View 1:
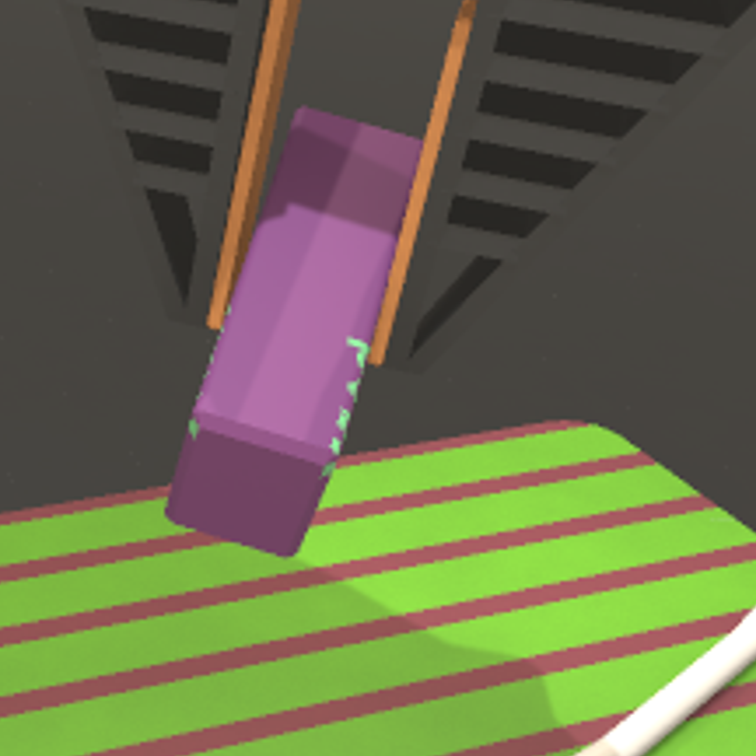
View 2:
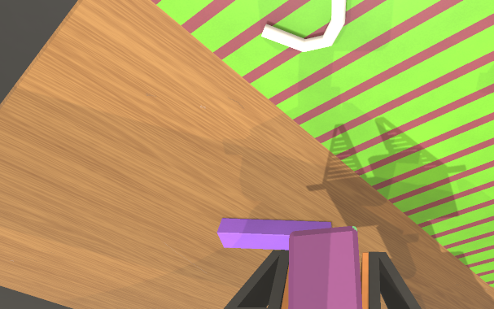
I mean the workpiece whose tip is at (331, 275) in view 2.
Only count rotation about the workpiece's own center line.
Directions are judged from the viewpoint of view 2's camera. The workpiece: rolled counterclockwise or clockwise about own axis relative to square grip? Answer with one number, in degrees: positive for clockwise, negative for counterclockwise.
-6
